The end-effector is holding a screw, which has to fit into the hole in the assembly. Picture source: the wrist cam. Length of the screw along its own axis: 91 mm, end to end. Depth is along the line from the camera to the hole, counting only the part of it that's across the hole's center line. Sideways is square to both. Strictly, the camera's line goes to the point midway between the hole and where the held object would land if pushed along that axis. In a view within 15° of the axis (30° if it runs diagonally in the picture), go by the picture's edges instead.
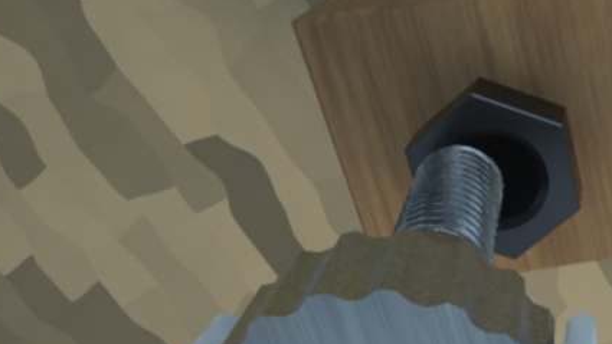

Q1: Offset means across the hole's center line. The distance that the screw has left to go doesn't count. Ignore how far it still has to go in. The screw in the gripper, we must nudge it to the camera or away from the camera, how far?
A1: To the camera, 3.0 mm.
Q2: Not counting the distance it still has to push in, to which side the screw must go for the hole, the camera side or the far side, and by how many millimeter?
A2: To the camera side, 3.0 mm.
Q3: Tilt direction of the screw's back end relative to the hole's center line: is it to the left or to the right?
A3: right
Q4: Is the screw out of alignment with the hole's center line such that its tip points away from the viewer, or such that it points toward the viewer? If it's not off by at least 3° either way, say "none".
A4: none
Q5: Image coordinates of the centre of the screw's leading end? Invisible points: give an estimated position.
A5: x=460, y=184
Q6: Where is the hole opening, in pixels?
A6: x=493, y=181
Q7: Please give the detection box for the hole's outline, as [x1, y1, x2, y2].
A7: [447, 137, 540, 223]
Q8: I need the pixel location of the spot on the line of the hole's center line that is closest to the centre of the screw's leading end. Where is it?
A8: x=493, y=183
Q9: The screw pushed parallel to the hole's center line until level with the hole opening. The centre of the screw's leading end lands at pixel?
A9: x=461, y=181
